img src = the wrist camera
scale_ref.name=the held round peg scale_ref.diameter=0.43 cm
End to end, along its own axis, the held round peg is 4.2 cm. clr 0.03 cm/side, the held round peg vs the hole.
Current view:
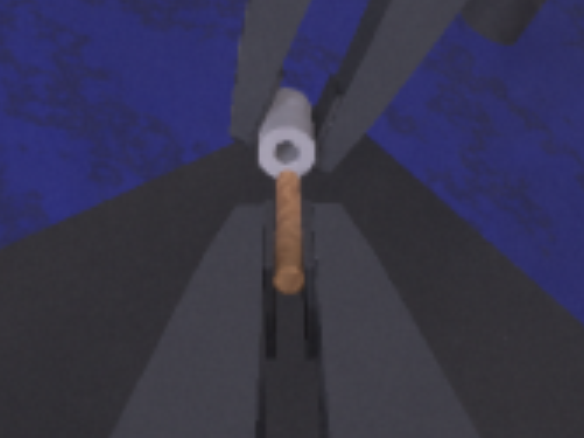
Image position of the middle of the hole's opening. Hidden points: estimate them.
(286, 153)
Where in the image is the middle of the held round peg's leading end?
(287, 180)
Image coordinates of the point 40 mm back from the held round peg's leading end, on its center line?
(289, 276)
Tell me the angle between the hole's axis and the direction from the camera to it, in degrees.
24.8 degrees
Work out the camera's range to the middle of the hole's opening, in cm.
17.8 cm
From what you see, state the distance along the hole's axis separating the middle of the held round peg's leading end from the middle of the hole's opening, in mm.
12 mm
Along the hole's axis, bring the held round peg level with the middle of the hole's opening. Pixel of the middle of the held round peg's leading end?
(287, 153)
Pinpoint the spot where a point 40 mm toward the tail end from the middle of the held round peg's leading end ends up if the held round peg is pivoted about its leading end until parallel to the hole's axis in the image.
(290, 300)
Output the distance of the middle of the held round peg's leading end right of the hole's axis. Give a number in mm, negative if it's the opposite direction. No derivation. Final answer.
0
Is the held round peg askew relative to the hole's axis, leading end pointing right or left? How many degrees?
Right, 0.1 degrees
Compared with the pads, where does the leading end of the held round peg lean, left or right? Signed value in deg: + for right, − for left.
0.1
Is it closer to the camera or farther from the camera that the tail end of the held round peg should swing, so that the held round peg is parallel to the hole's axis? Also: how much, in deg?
Farther, 5.8 degrees
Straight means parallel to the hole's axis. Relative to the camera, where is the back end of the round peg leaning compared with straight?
Toward the camera
